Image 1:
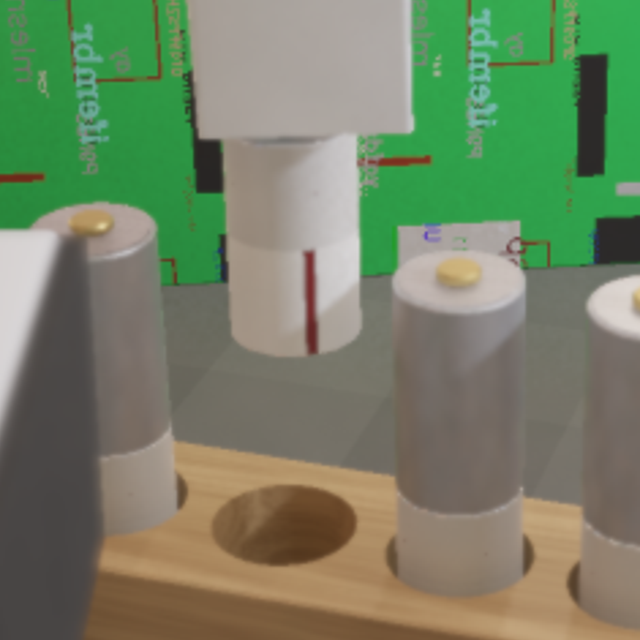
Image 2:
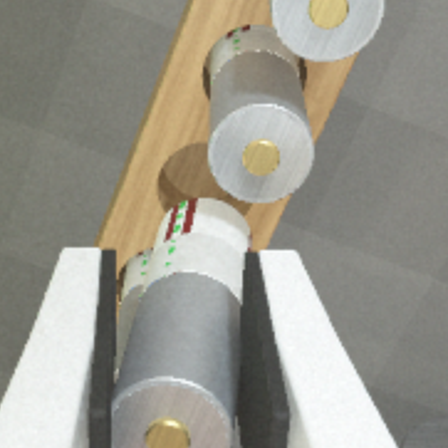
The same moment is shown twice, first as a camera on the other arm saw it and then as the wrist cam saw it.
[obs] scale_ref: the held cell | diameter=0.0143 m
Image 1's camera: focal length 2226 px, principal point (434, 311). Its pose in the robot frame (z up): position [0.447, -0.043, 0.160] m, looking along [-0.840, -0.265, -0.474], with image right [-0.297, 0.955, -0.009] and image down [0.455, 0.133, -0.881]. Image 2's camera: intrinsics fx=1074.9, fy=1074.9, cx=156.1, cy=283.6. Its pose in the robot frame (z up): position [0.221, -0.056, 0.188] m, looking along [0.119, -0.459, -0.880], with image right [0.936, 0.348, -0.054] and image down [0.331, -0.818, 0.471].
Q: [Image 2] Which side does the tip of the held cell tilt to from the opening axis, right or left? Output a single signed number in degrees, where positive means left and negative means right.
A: -4
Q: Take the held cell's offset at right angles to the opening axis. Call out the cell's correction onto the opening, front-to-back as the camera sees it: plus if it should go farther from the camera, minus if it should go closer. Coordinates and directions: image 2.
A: +2 mm
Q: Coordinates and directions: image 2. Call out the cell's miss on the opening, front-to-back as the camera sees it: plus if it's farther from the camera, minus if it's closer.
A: -2 mm
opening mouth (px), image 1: (284, 524)
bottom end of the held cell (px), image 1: (296, 331)
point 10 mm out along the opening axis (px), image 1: (280, 451)
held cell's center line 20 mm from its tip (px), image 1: (290, 162)
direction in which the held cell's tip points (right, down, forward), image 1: [0.00, 0.91, 0.41]
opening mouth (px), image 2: (206, 188)
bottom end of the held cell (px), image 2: (204, 240)
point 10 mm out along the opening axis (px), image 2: (205, 212)
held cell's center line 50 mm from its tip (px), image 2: (168, 434)
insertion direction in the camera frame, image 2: [0.05, -0.47, 0.88]
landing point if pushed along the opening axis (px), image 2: (207, 175)
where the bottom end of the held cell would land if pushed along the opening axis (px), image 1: (304, 523)
